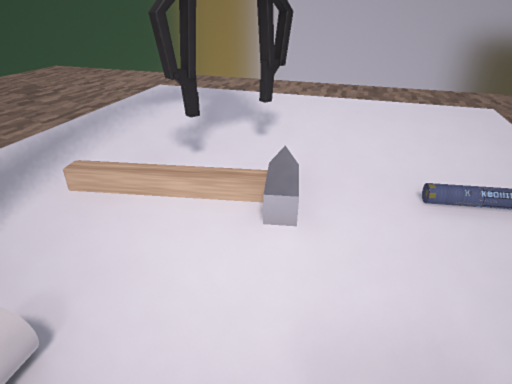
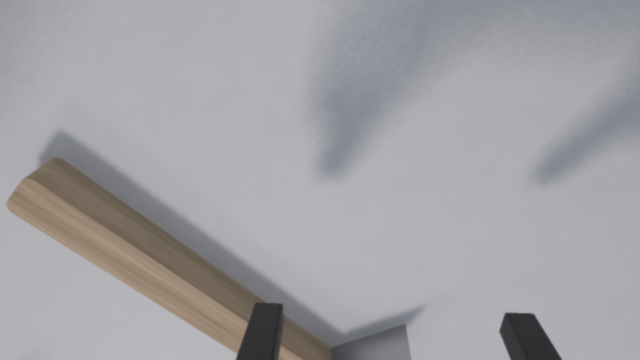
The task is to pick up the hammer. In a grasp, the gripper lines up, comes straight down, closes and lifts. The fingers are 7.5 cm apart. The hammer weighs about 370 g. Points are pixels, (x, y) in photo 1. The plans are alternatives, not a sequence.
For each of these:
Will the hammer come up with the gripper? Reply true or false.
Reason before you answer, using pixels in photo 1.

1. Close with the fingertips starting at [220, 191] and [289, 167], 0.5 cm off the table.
Way in: a finger hits the hammer at [216, 175].
Answer: false

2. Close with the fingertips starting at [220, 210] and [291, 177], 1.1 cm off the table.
Way in: a finger hits the hammer at [288, 161].
Answer: false
